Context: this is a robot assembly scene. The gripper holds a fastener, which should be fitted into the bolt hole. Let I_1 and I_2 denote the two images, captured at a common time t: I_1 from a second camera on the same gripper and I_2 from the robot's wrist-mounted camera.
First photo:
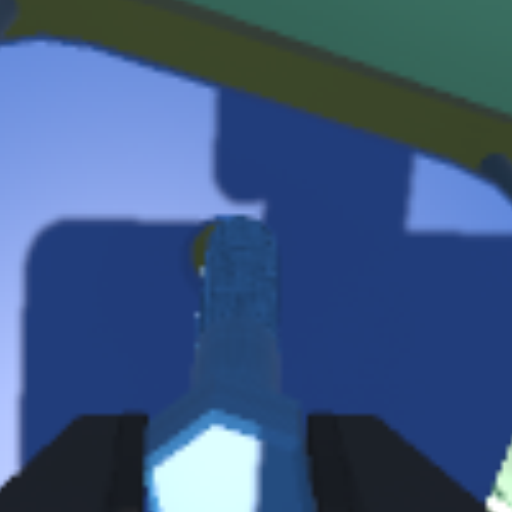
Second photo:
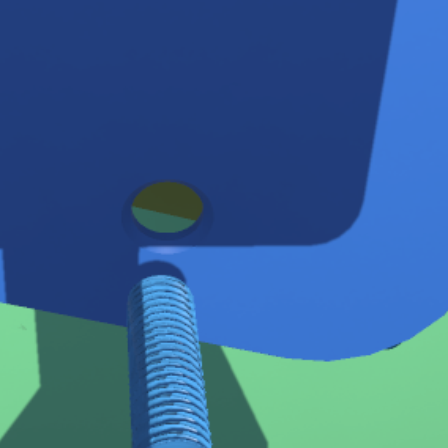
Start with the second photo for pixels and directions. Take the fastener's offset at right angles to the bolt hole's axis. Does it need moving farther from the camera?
No.

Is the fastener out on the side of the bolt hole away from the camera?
Yes

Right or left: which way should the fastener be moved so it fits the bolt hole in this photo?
right

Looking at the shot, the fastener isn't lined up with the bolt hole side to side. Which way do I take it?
Right

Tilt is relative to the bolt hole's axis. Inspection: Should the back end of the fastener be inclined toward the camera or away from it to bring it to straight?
The back end should be inclined 3° away from the camera.

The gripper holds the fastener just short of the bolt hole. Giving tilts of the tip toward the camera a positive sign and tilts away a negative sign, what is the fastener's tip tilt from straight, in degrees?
-3°

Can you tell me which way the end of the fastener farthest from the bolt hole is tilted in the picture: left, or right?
Right

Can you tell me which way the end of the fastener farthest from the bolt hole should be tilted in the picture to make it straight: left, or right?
Left

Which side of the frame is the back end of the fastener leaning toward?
Right
